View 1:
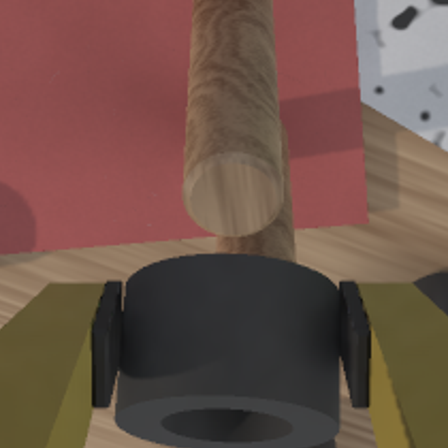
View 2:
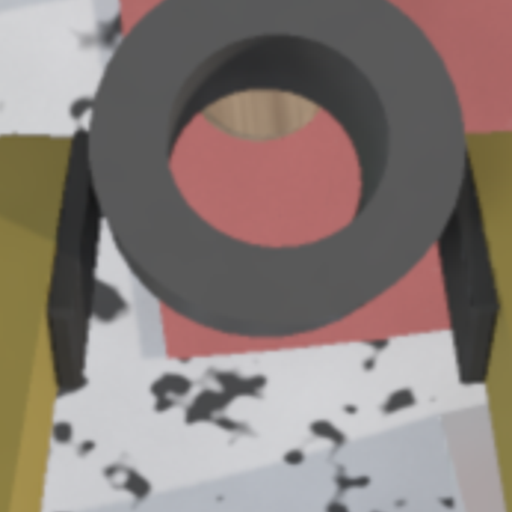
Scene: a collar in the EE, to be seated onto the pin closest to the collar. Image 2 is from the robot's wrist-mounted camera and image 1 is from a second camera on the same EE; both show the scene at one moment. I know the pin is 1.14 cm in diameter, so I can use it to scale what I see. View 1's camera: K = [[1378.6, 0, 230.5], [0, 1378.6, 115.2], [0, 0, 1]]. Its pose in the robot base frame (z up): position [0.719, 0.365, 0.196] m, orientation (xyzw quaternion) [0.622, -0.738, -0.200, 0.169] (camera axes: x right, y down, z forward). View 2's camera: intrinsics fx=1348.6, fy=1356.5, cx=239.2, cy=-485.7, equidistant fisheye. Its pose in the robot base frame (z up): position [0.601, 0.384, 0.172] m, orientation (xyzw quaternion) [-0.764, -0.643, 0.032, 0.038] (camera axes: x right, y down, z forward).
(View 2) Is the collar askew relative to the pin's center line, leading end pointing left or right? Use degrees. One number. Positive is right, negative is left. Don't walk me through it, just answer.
-4
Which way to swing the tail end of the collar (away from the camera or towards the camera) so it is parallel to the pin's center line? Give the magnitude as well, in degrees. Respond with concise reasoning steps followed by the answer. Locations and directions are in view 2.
Leading end at [264, 180]
10 mm back along its center line: [274, 150]
If it were straight, that would be at [267, 242]
The difference has a component of 81.4 px towards the camera
At about 15.13 px/mm, that's 81.4 / 15.13 = 5.4 mm
Its tail end leans asin(5.4 / 10) = 33° that way, so its leading end points away from the camera
=> Away, 33 degrees
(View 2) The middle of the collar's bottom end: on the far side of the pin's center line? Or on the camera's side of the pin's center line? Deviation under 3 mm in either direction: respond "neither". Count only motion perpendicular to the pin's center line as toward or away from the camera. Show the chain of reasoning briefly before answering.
View 2: leading end at [264, 180], pin at [259, 78]
View 1: leading end at [232, 291], pin at [233, 199]
Let g be the gap along the axis, d the offset away from view 2's camera, and s the offset to the right in view 2
s ≈ 0.0 mm
In view 2 it looks 6.9 mm out along the axis: 0.31 g + 0.95 d = 6.9
In view 1 it looks 9.1 mm out along the axis: 0.56 g - 0.83 d + 0.04 s = 9.1
Solving: g = 18.2 mm, d = 1.3 mm
=> neither
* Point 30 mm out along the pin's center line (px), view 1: [233, 380]
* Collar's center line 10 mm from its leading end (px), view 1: [228, 389]
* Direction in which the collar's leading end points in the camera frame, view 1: [0.04, -0.89, 0.45]
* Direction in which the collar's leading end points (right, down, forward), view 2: [-0.04, 0.62, 0.78]
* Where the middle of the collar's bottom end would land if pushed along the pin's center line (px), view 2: [260, 93]
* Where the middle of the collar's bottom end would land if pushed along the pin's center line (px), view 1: [232, 190]
